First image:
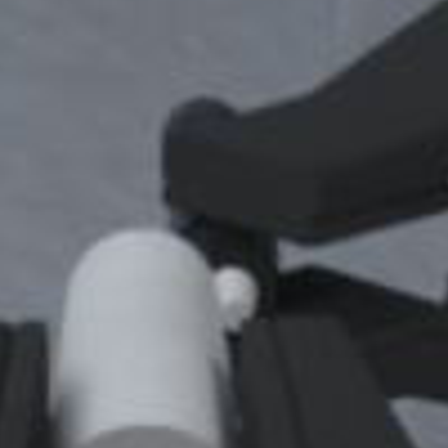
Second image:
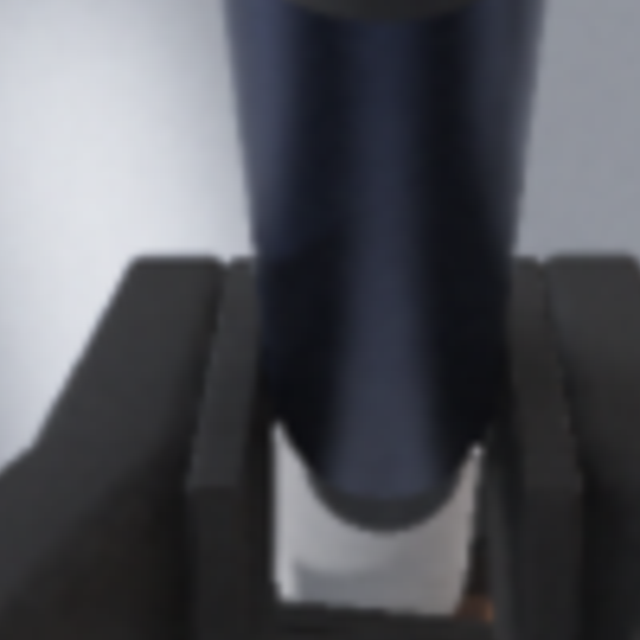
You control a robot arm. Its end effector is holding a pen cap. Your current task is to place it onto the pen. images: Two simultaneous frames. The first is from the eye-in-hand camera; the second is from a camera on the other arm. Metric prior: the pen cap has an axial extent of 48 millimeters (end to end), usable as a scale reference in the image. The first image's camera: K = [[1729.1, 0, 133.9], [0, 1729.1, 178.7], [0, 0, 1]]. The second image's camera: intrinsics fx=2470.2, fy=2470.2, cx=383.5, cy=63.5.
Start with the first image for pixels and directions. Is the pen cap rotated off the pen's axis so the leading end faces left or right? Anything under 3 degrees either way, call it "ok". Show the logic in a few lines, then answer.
Leading end at (142, 301)
30 mm back along its center line: (144, 421)
If it were straight, that would be at (144, 421)
The difference has a component of 0.2 px right
At about 12.65 px/mm, that's 0.2 / 12.65 = 0.0 mm
Its rear end leans asin(0.0 / 30) = 0° that way
Answer: ok
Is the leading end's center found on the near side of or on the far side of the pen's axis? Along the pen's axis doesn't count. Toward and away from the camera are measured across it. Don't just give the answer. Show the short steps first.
The first image: leading end at (142, 301), pen at (235, 315)
The second image: leading end at (368, 348), pen at (384, 489)
Let g be the gap along the axis, d the offset away from the first image's camera, and s the offset to the right in the first image
s ≈ -8.7 mm
In the first image it looks -2.8 mm out along the axis: 0.33 g + 0.94 d + 0.08 s = -2.8
In the second image it looks -0.9 mm across the axis (right is positive): 0.98 d - 0.19 s = -0.9
Solving: g = 1.0 mm, d = -2.6 mm
Answer: near side
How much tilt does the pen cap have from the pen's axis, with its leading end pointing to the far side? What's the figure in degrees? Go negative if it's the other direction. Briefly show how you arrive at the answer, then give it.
Leading end at (142, 301)
30 mm back along its center line: (144, 421)
If it were straight, that would be at (144, 421)
The difference has a component of 0.0 px to the far side
At about 11.83 px/mm, that's 0.0 / 11.83 = 0.0 mm
Its rear end leans asin(0.0 / 30) = 0° that way
Answer: 0
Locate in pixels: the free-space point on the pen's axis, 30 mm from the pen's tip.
(256, 436)
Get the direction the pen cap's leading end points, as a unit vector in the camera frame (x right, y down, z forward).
[0.00, -0.25, 0.97]
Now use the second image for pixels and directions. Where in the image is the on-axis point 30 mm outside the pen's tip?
(384, 617)
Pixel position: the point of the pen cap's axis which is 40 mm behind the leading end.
(371, 533)
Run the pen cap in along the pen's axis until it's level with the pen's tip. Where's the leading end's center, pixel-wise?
(368, 342)
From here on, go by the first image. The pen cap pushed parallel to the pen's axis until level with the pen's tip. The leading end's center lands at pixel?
(142, 298)
